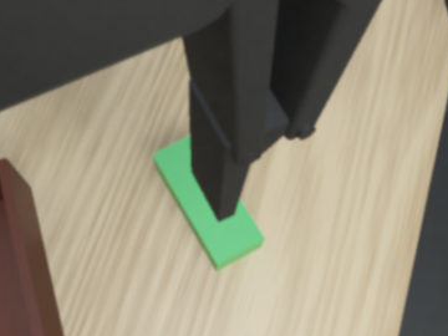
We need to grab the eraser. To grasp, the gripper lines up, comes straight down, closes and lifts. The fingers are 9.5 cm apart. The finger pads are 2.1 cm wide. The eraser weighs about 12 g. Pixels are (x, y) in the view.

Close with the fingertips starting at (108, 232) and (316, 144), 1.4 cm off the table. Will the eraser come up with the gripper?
No
